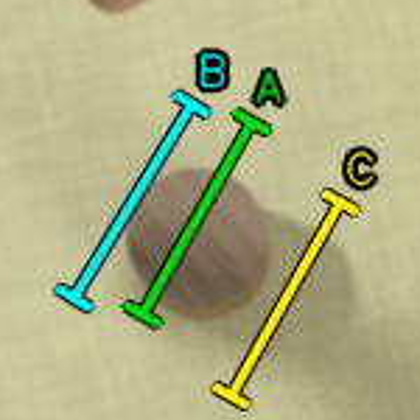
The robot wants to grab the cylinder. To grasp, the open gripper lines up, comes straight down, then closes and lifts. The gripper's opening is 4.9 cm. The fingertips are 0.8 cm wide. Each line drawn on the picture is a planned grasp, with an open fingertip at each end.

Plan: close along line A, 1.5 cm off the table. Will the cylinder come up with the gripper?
Yes
